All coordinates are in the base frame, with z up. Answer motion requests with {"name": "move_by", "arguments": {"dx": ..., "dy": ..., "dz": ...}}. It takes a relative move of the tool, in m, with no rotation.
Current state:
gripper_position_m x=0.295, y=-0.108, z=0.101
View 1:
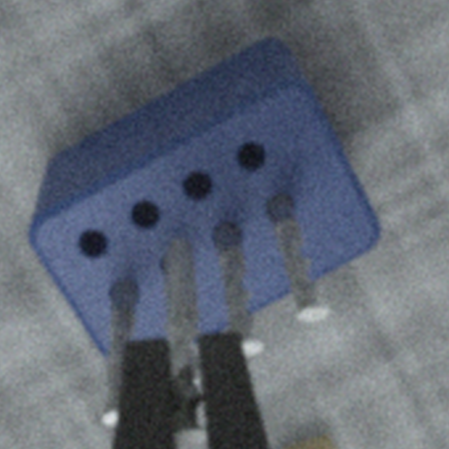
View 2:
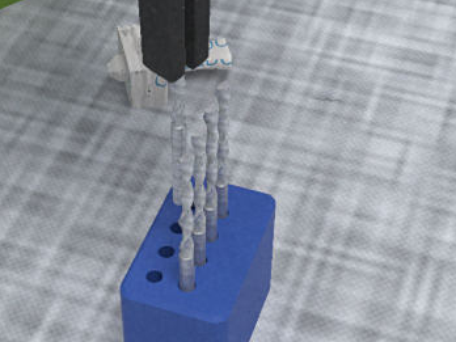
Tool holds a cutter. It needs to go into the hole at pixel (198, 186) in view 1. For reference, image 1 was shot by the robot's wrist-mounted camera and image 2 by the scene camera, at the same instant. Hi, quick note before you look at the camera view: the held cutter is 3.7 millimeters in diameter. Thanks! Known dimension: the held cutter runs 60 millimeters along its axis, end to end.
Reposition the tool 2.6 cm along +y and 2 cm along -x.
{"name": "move_by", "arguments": {"dx": -0.020, "dy": 0.026, "dz": 0.000}}
